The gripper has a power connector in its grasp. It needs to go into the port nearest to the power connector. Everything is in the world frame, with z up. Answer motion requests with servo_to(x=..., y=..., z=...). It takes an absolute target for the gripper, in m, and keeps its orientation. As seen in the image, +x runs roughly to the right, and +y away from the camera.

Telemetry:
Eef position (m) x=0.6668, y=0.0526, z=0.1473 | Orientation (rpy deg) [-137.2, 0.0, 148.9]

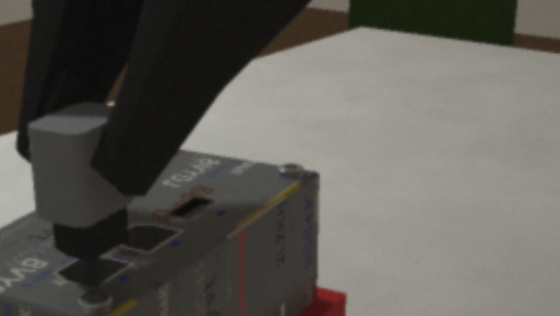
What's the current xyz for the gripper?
x=0.6668, y=0.0526, z=0.1473
